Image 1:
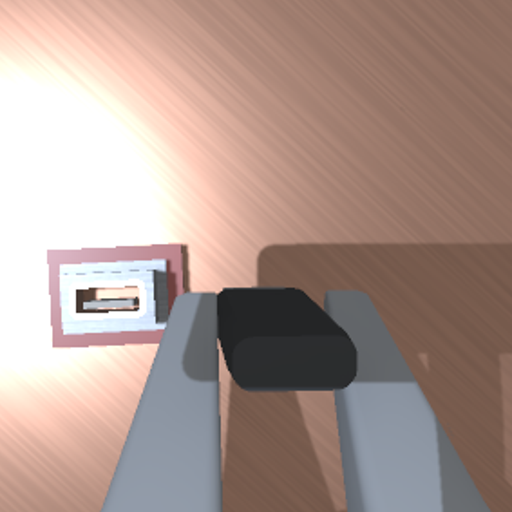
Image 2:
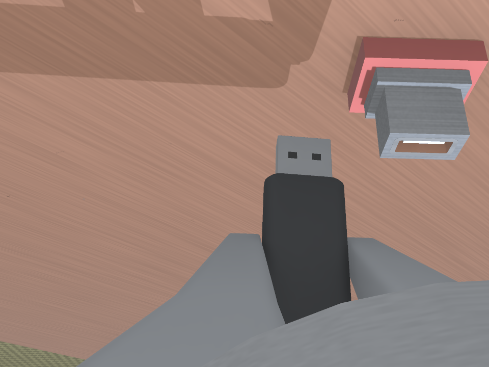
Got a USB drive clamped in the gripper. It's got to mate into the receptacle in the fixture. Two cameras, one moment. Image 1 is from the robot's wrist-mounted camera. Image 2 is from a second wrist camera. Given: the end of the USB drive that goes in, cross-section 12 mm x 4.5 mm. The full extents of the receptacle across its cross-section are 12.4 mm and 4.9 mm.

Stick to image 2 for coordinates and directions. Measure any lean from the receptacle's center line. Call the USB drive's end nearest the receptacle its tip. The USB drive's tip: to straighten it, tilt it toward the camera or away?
Toward, by 7°.
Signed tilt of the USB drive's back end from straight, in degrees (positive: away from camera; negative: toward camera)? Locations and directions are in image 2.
-7°
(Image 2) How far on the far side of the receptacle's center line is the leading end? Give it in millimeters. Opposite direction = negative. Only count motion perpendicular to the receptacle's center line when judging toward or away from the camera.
-8.0
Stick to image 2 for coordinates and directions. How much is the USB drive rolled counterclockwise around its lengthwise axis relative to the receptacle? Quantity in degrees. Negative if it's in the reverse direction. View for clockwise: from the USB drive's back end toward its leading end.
-2
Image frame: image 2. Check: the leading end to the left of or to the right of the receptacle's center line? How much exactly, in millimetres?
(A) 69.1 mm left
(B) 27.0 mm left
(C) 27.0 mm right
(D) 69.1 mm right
B
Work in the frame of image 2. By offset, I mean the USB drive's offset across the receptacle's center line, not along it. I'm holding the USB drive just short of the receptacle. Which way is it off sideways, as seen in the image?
Left.
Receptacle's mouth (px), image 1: (107, 299)
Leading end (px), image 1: (254, 298)
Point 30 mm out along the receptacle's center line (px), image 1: (86, 308)
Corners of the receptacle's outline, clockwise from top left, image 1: (74, 288), (138, 285), (140, 310), (76, 314)
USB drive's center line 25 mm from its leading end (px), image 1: (269, 323)
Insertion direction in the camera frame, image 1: [0.01, -0.05, 1.00]
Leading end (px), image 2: (302, 142)
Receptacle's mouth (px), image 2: (423, 146)
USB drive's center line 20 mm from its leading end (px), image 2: (303, 215)
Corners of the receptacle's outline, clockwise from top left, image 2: (399, 140), (453, 141), (446, 153), (394, 151)
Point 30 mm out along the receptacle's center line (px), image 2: (442, 268)
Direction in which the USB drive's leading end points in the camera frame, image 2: [0.05, -0.81, 0.59]
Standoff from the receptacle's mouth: 0.6 mm
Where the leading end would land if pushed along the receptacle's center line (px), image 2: (302, 140)
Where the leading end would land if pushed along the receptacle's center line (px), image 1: (254, 298)
